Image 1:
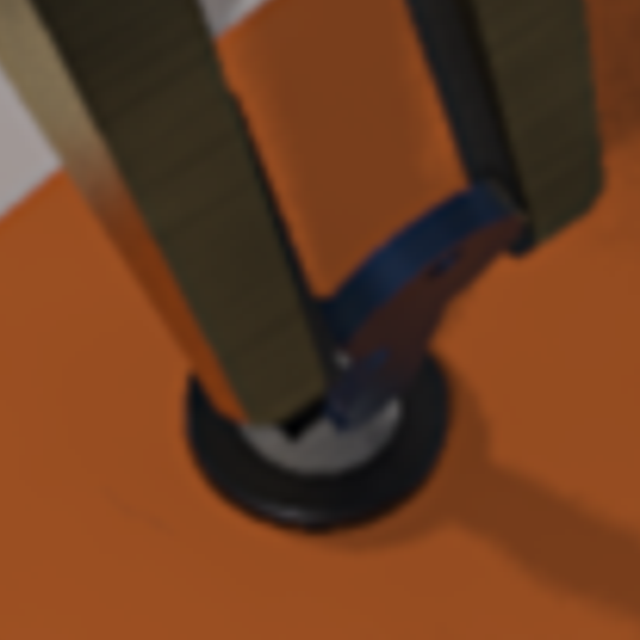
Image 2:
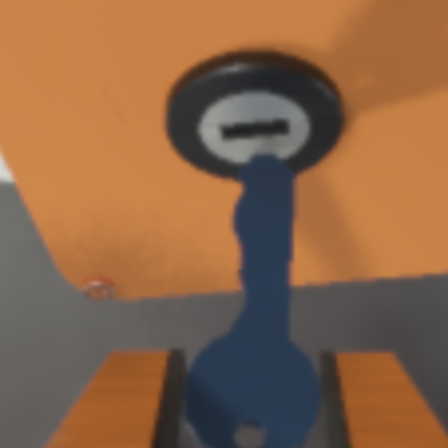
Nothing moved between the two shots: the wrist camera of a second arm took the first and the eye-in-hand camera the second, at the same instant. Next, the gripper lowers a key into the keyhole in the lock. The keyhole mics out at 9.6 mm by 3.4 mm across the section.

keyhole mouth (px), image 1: (317, 402)
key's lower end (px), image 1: (356, 413)
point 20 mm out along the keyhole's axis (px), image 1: (329, 281)
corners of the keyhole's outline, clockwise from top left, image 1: (267, 423), (339, 361), (366, 382), (294, 445)
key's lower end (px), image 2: (265, 156)
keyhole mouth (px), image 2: (254, 129)
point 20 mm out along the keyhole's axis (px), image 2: (257, 250)
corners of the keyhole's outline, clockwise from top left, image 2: (218, 125), (287, 118), (290, 134), (222, 140)
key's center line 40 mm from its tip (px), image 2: (249, 434)
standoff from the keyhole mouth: 2 mm
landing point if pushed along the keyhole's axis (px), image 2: (265, 147)
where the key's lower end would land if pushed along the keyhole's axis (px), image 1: (355, 422)
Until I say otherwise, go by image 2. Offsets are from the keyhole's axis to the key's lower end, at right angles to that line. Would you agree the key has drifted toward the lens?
No
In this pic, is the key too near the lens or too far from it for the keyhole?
Too far
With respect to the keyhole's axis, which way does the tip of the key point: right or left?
right
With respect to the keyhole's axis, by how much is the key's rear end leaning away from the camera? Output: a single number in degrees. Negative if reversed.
+13
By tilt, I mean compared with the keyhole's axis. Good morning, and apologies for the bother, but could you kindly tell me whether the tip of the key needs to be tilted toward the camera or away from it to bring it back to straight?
Away
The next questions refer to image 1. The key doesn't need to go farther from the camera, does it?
Yes, it does.
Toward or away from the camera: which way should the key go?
Away from the camera
